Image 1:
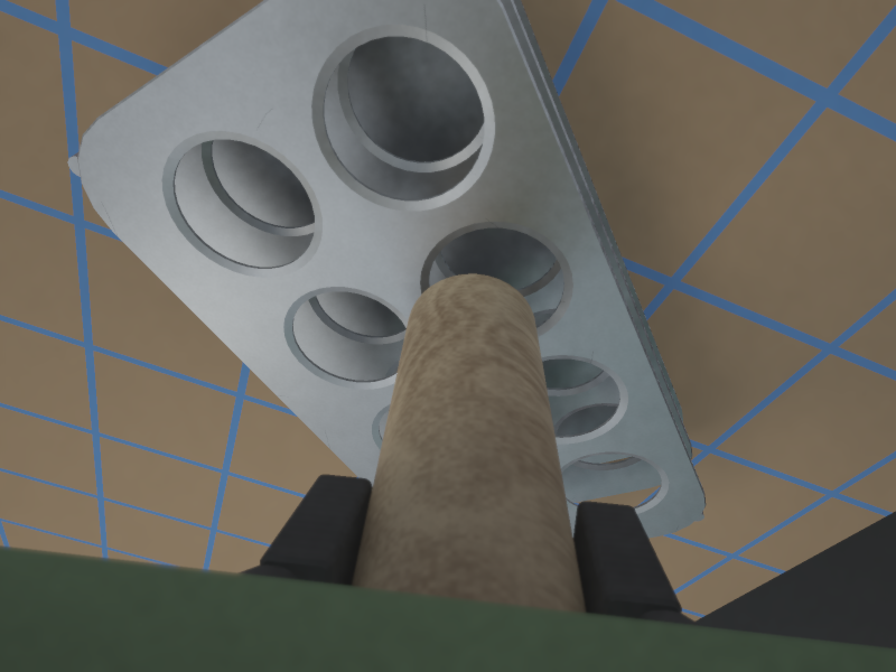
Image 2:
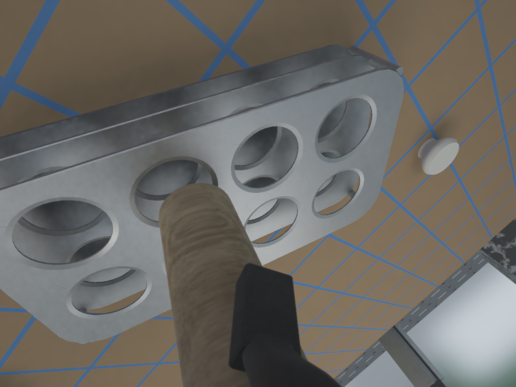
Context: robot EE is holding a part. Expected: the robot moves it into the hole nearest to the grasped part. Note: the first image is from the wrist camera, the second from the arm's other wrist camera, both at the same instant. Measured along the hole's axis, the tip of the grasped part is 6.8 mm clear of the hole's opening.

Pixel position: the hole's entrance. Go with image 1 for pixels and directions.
(495, 289)

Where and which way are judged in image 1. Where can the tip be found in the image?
(471, 332)

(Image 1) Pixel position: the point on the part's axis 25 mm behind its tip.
(470, 397)

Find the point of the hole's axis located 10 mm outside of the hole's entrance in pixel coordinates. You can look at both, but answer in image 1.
(493, 315)

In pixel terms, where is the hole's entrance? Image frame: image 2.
(176, 194)

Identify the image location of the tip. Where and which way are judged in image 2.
(196, 214)

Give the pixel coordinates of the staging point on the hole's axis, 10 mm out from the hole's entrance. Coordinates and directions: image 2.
(183, 210)

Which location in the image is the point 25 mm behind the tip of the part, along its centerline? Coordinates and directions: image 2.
(209, 256)

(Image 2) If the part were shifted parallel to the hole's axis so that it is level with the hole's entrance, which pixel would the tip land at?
(191, 204)

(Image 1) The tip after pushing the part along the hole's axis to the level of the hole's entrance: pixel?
(473, 314)

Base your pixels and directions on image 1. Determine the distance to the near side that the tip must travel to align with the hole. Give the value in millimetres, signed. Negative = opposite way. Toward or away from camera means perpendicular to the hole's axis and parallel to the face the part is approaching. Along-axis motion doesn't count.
8.1

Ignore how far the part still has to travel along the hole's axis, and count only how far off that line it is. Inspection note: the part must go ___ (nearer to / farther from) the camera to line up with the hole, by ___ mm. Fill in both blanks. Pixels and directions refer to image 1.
Nearer to, 8.1 mm

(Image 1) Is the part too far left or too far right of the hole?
left

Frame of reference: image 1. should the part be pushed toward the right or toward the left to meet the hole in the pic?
toward the right

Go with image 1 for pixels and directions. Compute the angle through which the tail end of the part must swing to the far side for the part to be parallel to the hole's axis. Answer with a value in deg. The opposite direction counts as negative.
9

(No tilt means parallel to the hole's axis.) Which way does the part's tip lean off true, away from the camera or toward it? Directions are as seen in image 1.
Away

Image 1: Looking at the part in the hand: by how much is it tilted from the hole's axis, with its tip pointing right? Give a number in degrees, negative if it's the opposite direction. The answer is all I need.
-3

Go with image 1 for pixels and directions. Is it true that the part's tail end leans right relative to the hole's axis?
Yes
